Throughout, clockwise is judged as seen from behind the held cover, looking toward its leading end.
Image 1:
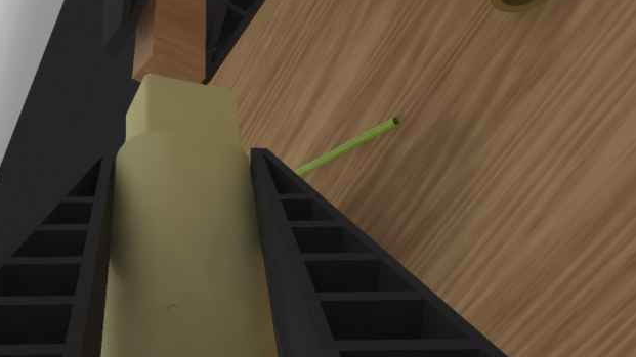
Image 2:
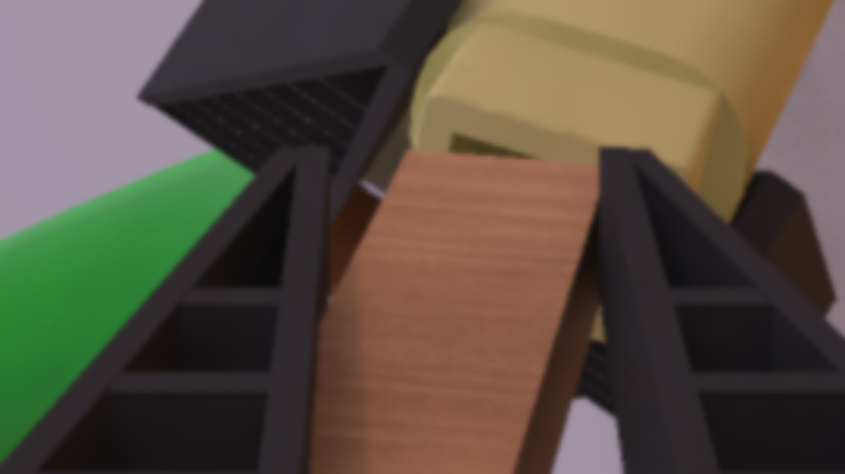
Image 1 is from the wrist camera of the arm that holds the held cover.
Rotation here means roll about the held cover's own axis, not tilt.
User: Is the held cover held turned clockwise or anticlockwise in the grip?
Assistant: clockwise

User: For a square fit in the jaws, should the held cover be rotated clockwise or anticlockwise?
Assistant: anticlockwise
